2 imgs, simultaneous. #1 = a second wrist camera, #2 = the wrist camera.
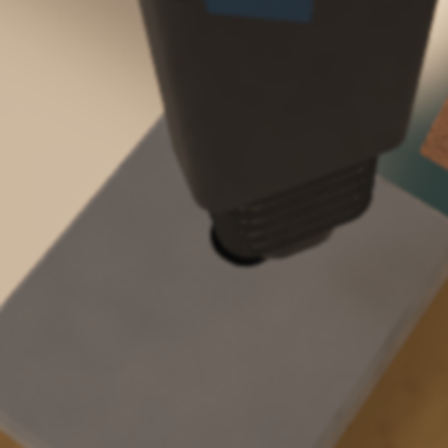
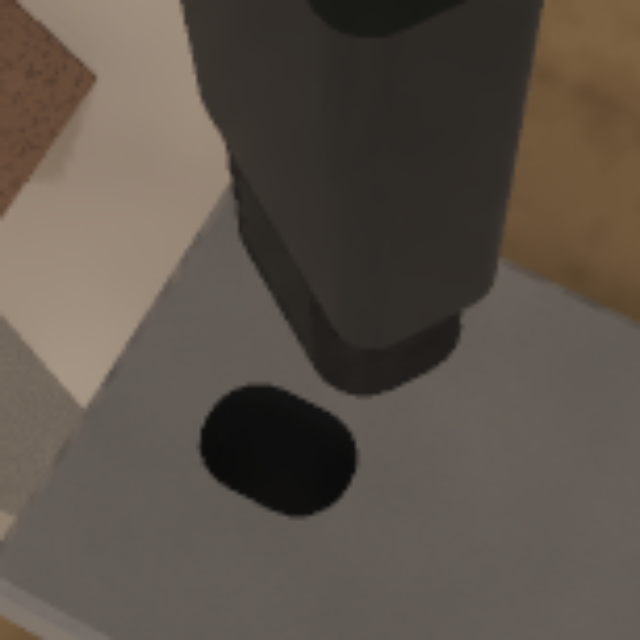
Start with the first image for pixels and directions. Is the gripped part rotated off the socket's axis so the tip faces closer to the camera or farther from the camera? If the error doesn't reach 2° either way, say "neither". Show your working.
Tip at (289, 227)
30 mm back along its center line: (290, 81)
If it were straight, that would be at (290, 81)
The difference has a component of 0.0 px closer to the camera
At about 10.55 px/mm, that's 0.0 / 10.55 = 0.0 mm
Its rear end leans asin(0.0 / 30) = 0° that way
So: neither

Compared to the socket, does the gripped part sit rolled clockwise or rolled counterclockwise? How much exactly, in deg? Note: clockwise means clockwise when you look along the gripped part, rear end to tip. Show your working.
Across its tip, its midline runs from (251, 242) to (327, 213)
Matched to the socket, that would run from (265, 259) to (312, 197)
So it's rolled about 33° clockwise
So: Clockwise, 33°

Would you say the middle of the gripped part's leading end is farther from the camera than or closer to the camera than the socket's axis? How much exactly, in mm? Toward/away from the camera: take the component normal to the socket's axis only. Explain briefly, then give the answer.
The first image: tip at (289, 227), socket at (253, 223)
The second image: tip at (350, 321), socket at (278, 449)
Let g be the gap along the axis, d the offset away from the first image's camera, and s the offset to the right in the first image
s ≈ 3.9 mm
In the first image it looks -0.7 mm out along the axis: 0.4 g + 0.91 d - 0.03 s = -0.7
In the second image it looks 5.9 mm across the axis (right is positive): -1.0 d + 0.02 s = 5.9
Solving: g = 11.8 mm, d = -5.8 mm
So: Closer, 5.8 mm
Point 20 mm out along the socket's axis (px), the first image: (248, 142)
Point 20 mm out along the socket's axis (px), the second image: (261, 340)
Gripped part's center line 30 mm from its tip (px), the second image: (340, 92)
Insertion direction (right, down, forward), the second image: [0.02, 0.43, 0.90]
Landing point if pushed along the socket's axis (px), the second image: (353, 386)
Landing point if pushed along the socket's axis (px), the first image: (289, 269)

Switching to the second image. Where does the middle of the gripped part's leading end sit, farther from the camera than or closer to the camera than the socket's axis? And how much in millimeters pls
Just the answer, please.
Farther, 4.2 mm
